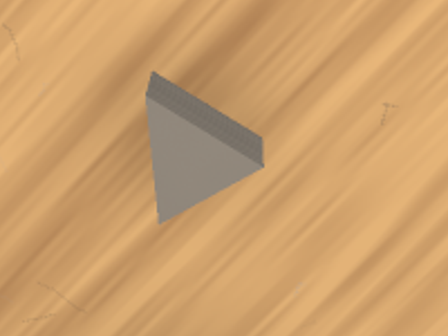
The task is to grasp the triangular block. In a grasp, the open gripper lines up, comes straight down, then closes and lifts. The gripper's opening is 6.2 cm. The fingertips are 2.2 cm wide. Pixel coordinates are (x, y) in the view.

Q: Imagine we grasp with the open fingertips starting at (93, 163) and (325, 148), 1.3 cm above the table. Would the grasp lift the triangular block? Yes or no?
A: Yes
